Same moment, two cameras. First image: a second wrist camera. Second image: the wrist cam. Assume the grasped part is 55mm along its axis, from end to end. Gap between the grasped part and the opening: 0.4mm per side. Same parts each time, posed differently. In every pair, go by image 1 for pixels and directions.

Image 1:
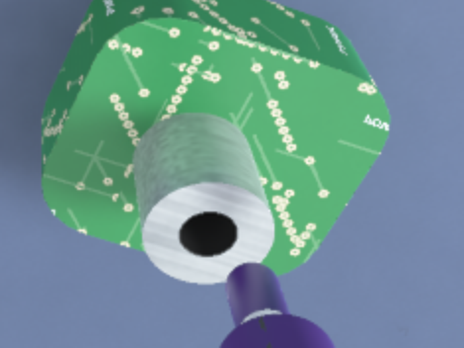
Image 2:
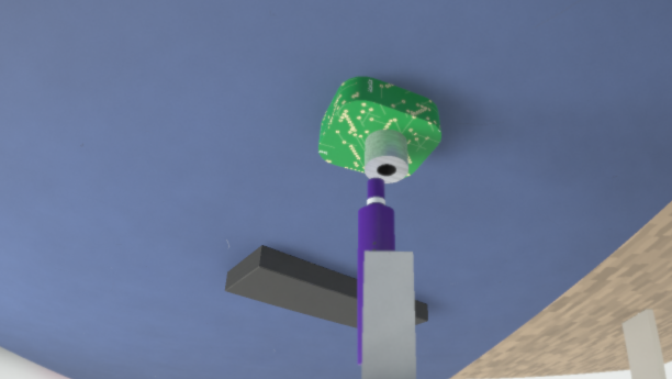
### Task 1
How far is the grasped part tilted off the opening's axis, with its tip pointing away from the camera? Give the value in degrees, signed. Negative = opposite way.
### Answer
+9
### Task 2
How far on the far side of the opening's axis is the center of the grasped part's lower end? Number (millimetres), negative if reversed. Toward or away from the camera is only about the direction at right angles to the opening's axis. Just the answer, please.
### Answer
+2
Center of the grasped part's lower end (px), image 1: (251, 284)

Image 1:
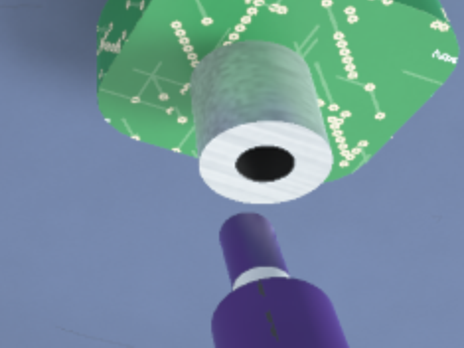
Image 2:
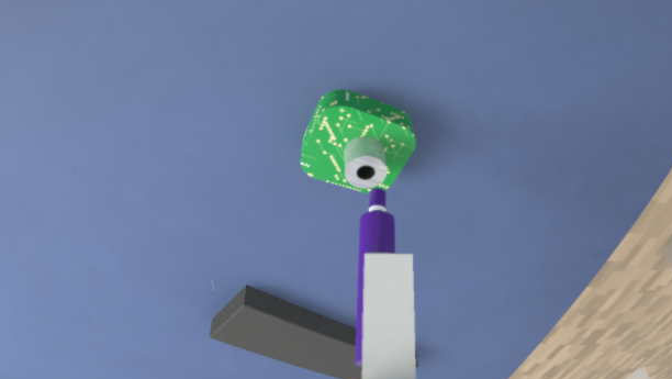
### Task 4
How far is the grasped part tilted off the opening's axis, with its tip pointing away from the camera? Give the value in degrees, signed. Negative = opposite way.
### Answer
+11
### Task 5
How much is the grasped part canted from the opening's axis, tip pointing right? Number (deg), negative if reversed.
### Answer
-6
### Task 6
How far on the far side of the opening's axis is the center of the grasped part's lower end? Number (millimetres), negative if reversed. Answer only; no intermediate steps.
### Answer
-2
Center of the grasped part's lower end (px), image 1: (245, 232)
